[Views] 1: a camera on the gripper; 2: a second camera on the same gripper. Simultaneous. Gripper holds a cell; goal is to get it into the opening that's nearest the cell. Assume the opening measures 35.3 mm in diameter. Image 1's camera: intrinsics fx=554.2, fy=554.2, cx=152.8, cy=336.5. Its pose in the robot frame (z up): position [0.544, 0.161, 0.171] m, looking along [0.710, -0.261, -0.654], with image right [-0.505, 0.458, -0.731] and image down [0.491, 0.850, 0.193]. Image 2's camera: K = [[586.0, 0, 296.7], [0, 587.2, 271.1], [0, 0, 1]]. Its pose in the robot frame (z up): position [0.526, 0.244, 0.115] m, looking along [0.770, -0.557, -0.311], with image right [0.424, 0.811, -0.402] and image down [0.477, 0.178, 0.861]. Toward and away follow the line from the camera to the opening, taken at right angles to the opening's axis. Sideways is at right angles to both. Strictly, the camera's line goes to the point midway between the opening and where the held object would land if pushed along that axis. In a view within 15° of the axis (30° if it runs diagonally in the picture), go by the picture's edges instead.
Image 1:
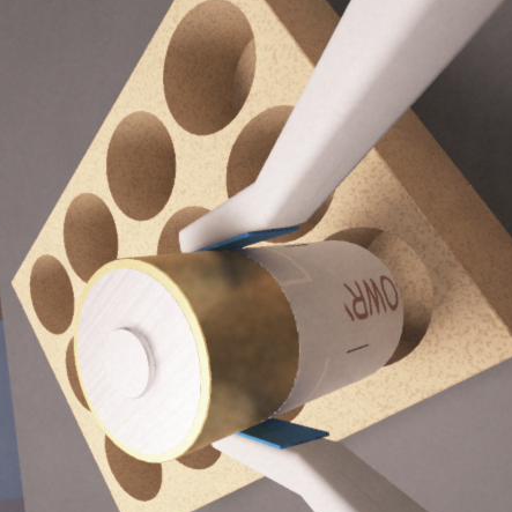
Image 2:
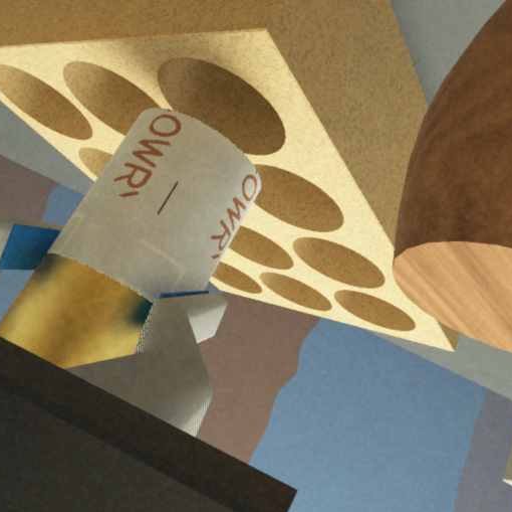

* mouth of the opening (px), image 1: (359, 299)
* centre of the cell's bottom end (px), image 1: (332, 312)
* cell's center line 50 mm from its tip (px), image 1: (180, 350)
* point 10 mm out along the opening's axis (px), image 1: (338, 305)
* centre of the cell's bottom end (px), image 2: (200, 154)
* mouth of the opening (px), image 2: (221, 110)
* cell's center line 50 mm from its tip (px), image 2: (88, 337)
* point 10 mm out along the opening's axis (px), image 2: (203, 142)
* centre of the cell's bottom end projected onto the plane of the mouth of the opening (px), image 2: (225, 111)
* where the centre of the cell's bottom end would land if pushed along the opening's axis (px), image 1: (360, 303)

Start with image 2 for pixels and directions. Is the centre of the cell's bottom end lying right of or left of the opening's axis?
right

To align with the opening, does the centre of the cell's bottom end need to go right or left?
left

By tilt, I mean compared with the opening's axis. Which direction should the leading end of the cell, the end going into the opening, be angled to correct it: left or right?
left

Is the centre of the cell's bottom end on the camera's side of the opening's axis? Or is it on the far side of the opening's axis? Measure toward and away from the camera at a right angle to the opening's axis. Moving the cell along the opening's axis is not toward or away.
camera's side

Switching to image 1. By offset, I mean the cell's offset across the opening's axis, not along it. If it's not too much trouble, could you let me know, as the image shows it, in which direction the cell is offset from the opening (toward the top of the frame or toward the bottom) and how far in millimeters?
Toward the bottom of the frame, 1.2 mm
